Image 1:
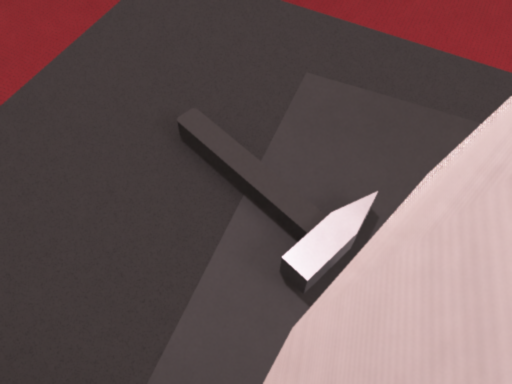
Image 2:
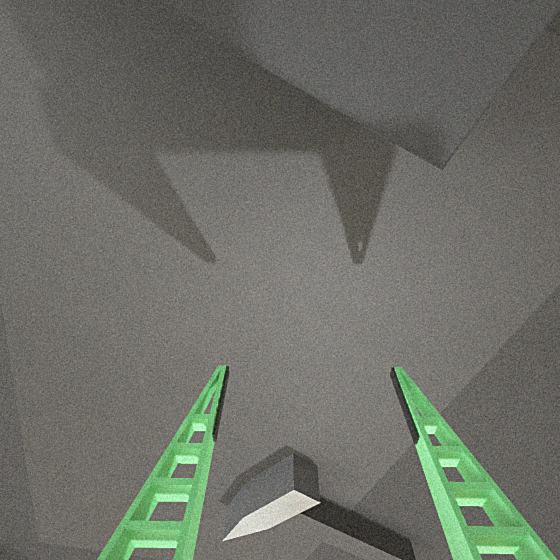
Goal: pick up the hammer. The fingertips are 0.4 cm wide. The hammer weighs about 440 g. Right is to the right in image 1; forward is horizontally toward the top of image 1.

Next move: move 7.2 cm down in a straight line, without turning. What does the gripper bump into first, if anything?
The table
